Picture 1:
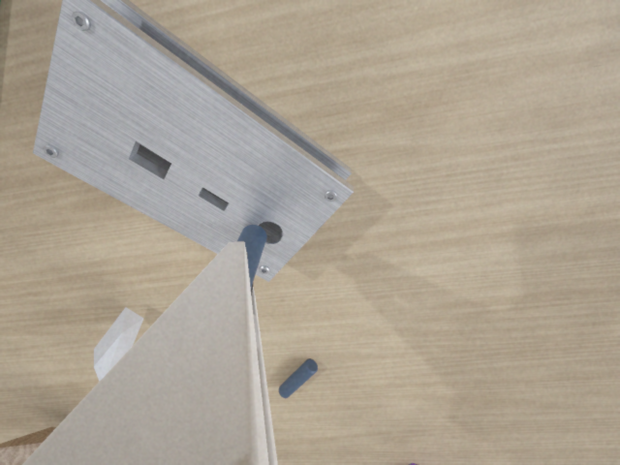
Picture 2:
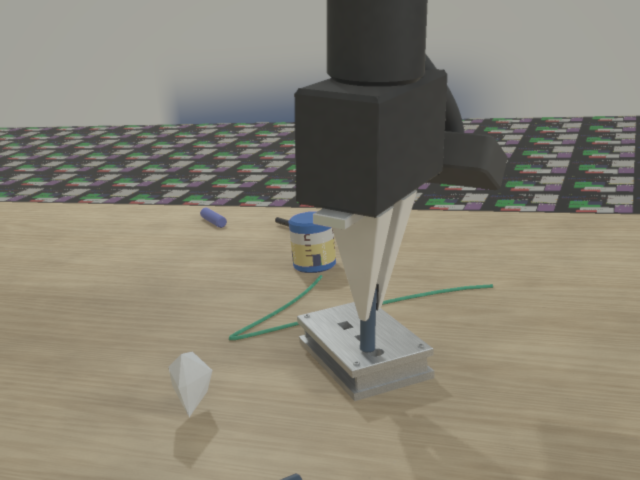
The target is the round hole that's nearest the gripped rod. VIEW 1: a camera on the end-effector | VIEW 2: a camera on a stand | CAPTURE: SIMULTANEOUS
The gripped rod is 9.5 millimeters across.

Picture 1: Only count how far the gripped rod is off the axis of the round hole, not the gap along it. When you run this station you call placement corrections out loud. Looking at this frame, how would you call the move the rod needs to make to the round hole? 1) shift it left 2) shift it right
2
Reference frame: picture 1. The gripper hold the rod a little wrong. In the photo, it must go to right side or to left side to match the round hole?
Right side
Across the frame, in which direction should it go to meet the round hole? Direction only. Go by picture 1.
right
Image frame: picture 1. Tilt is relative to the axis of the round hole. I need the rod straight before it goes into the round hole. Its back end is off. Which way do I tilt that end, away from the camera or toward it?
Away from the camera.
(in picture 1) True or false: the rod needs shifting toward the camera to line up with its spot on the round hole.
True
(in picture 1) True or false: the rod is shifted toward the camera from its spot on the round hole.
False
